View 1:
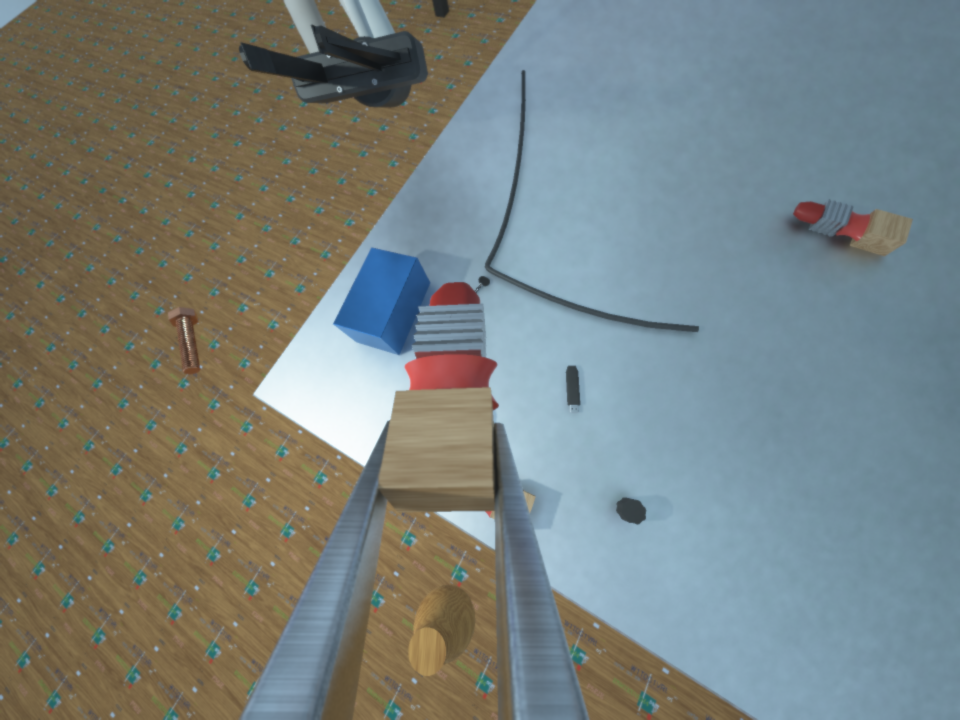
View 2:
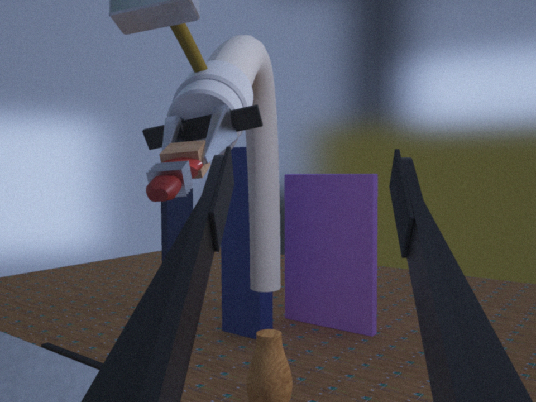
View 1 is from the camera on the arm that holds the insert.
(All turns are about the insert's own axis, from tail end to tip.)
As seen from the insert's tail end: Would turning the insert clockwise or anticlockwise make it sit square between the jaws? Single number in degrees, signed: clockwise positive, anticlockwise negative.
7
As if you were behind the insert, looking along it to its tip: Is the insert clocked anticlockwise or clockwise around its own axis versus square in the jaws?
anticlockwise
